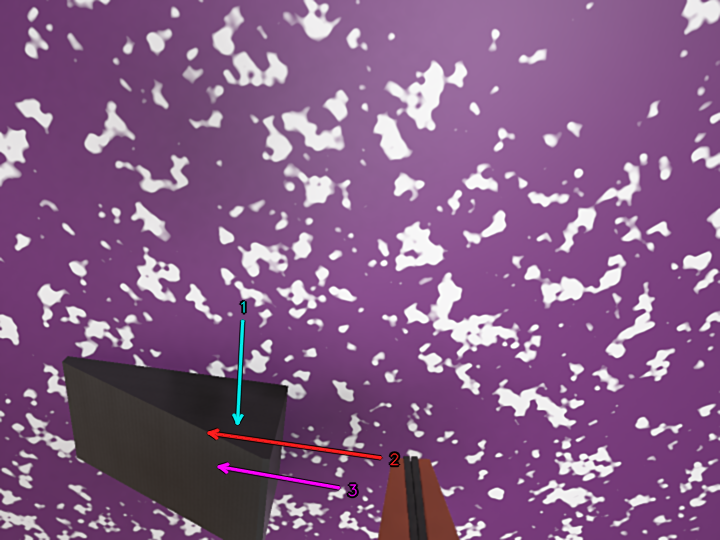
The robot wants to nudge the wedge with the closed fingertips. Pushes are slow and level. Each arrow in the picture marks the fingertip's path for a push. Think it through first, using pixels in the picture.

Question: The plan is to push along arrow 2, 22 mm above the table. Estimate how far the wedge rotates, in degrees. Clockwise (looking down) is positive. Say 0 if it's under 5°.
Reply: Center of mass: (198, 446)
Path: (380, 457) to (209, 432)
Looking along the push, its line passes 19 mm right of the center of mass.
Pushing on the right turns it counterclockwise.
Answer: -25
